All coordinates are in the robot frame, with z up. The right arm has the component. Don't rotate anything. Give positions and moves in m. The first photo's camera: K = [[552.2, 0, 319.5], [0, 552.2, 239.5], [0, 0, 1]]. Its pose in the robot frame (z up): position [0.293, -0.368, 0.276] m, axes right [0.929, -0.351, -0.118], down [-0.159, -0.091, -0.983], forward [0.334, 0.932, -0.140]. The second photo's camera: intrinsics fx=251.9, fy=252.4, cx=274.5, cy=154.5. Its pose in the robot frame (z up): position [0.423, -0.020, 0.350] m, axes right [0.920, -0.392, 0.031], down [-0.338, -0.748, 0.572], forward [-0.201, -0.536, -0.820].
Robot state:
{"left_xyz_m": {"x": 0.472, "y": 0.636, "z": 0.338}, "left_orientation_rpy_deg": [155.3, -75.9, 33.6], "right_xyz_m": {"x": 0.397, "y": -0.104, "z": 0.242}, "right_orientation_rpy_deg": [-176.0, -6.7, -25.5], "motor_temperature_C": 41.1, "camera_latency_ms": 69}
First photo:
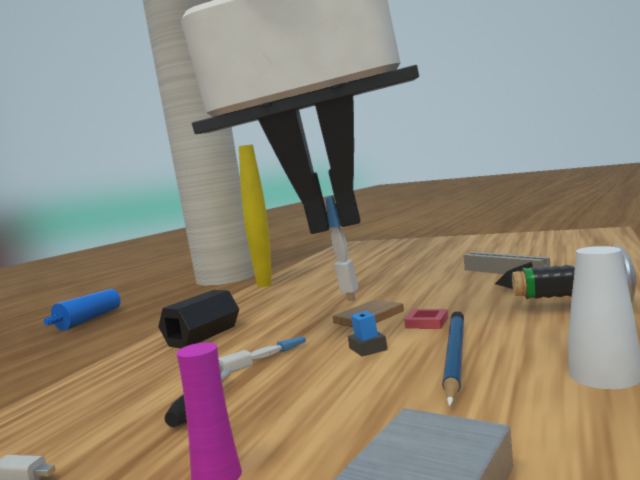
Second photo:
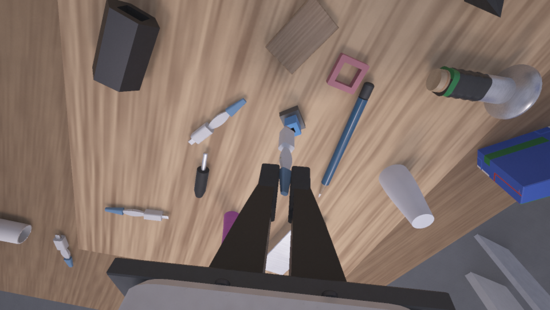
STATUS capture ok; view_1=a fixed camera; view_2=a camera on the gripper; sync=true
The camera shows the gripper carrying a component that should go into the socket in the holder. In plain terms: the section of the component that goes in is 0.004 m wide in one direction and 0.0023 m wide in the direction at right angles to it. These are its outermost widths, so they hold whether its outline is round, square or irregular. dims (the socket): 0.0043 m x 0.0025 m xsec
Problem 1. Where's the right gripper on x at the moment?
0.397 m
